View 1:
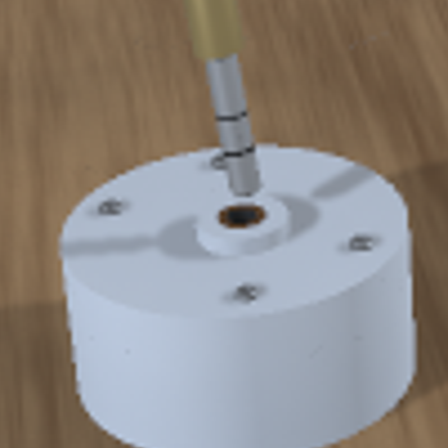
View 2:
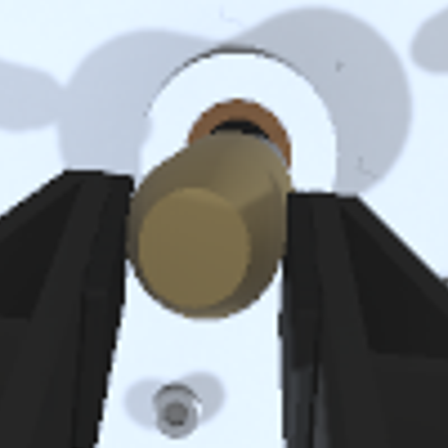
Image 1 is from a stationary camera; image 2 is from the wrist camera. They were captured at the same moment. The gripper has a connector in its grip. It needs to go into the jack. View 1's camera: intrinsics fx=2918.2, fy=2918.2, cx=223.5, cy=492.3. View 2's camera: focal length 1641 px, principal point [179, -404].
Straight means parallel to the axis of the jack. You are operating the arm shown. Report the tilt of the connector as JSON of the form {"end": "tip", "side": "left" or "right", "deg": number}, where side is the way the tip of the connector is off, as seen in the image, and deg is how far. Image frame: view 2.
{"end": "tip", "side": "right", "deg": 3.8}

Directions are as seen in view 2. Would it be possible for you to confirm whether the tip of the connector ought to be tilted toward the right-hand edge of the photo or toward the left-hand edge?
It ought to be tilted toward the left-hand edge.

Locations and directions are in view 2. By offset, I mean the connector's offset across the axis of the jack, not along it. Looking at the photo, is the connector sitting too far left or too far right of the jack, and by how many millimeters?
Too far right, 1.3 mm

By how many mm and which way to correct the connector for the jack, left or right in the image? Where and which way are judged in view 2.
1.3 mm left

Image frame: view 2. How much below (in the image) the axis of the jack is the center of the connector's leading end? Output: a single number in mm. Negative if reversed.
0.4

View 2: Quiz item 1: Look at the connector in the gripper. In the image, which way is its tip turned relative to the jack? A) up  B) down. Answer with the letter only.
B

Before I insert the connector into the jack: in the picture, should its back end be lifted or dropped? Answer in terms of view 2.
Dropped
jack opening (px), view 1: [241, 216]
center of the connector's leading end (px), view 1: [246, 192]
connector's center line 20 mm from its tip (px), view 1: [228, 98]
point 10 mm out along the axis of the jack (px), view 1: [237, 171]
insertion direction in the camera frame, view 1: [0.08, 0.82, 0.56]
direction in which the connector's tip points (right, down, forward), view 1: [0.18, 0.87, 0.45]
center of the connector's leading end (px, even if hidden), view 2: [252, 171]
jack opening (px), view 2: [238, 153]
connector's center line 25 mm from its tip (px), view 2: [233, 196]
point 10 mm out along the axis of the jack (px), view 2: [238, 178]
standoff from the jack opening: 5.2 mm
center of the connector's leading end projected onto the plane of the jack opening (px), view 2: [252, 158]
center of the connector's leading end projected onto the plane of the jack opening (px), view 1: [248, 215]

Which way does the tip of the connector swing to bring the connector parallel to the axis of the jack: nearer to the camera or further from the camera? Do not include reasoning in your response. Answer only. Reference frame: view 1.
further

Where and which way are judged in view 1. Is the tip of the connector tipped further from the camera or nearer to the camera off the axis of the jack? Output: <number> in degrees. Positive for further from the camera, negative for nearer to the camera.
-7.0
